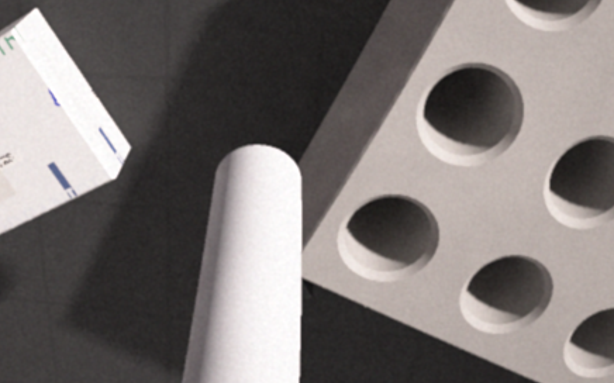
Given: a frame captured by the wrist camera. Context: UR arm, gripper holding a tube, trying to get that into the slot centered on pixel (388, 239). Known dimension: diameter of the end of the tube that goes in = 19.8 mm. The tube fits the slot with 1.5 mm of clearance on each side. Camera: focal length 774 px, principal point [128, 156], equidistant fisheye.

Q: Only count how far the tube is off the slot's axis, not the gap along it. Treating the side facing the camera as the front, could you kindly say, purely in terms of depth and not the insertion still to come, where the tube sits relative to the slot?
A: In front of it

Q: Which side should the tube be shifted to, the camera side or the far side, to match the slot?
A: The far side, 24 mm.

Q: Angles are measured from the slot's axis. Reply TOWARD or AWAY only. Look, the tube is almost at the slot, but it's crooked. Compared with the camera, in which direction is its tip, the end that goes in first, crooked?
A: TOWARD

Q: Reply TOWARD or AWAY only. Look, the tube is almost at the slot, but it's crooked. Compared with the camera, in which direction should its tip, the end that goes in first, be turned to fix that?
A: AWAY

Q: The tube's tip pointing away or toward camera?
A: toward

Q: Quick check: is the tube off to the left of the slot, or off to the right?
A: It's off to the left.

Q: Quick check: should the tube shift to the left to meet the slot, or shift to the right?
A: It should shift to the right.

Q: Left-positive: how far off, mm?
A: 32 mm
